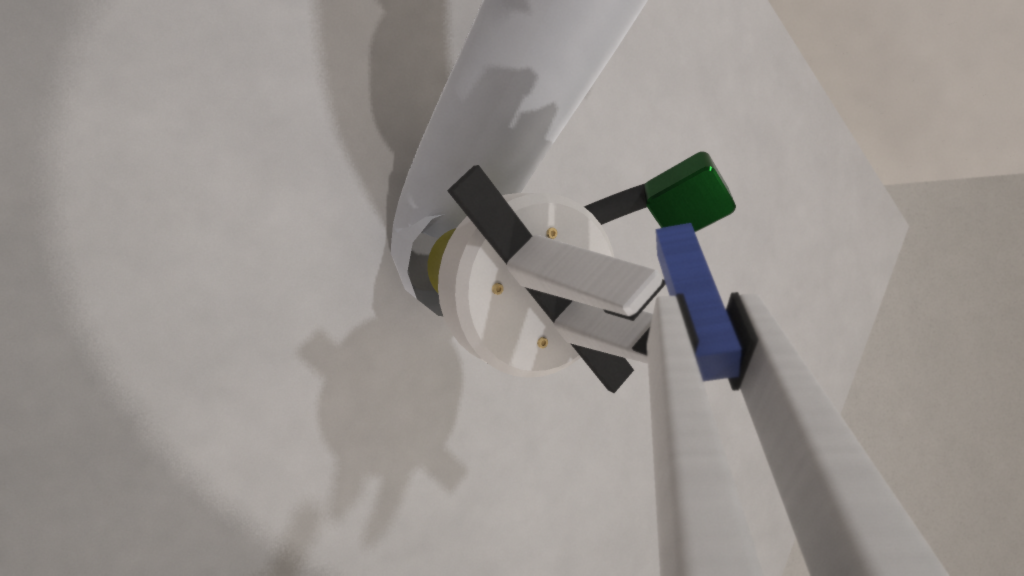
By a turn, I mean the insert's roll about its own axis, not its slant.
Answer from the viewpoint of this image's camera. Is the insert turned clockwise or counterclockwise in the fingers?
counterclockwise
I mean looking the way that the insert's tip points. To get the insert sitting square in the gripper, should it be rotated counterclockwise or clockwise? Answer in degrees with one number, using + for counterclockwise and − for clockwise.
-11
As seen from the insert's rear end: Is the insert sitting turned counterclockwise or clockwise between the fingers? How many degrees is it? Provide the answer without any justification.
counterclockwise, 11 deg
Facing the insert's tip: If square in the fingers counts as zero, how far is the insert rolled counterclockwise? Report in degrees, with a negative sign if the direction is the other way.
-11
